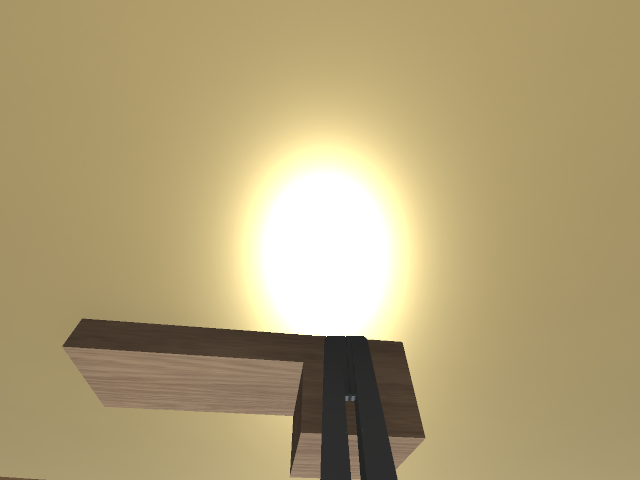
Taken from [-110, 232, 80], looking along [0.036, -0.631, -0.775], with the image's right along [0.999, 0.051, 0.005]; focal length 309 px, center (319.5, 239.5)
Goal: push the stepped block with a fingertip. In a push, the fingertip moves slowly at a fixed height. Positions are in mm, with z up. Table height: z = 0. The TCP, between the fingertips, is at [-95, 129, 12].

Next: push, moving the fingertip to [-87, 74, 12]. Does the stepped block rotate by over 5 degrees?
Yes.

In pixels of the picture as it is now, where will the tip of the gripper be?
[348, 403]

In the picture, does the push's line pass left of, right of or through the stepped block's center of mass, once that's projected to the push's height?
Right of it
